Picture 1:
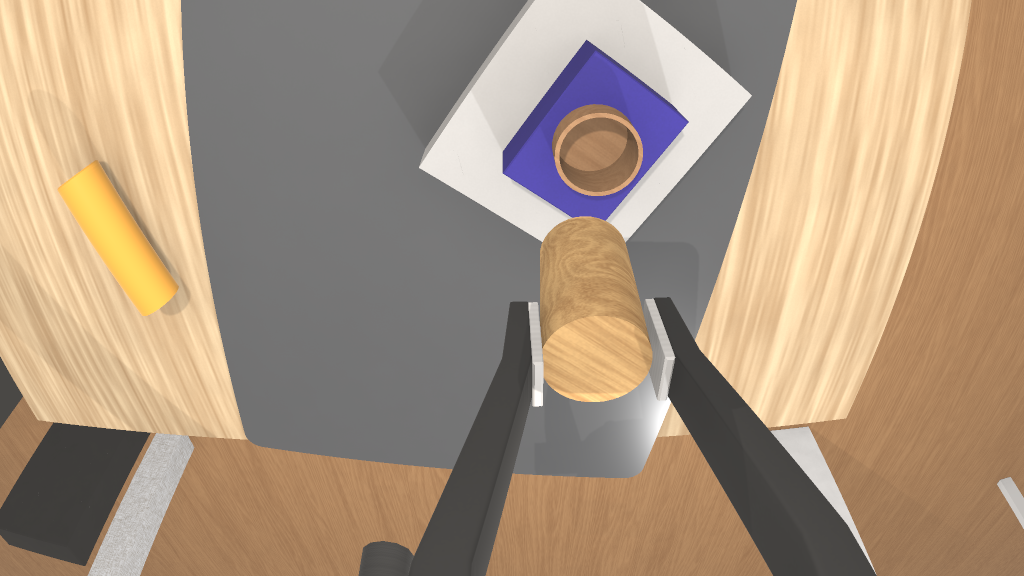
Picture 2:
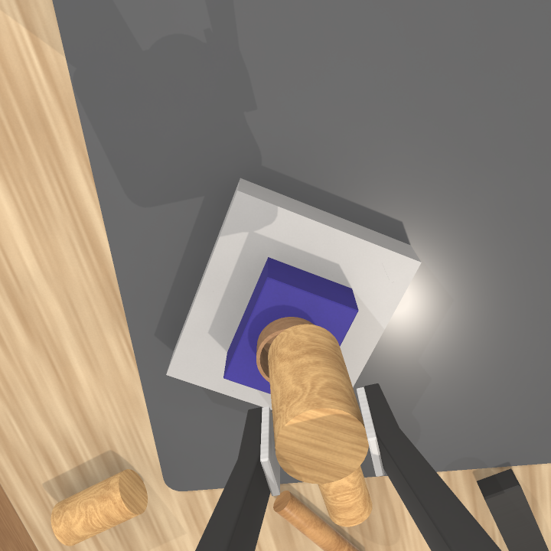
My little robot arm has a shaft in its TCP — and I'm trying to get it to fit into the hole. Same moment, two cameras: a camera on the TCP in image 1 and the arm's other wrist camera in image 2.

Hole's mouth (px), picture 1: (599,155)
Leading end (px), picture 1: (583,255)
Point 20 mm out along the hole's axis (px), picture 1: (609,178)
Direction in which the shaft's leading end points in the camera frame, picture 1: [0.04, -0.55, 0.83]
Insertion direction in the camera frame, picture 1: [-0.02, -0.55, 0.83]
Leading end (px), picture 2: (304,356)
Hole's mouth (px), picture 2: (291,359)
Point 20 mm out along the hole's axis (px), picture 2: (292,386)
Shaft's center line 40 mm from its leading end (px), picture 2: (318,427)
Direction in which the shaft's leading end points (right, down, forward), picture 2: [-0.05, -0.39, 0.92]
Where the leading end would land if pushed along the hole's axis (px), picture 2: (300,315)
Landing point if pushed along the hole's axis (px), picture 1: (572,209)
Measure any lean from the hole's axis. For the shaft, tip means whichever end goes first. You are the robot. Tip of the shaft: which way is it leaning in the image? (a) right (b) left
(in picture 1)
a
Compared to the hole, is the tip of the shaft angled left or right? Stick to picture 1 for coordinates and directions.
Right.
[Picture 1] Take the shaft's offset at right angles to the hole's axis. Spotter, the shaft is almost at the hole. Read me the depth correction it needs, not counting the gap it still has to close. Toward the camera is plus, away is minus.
+16.0 mm
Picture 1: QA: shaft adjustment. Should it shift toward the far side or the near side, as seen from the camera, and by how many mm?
Near side, 16.0 mm
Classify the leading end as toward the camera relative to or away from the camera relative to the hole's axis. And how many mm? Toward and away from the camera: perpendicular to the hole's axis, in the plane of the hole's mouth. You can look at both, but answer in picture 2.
Toward, 20.9 mm
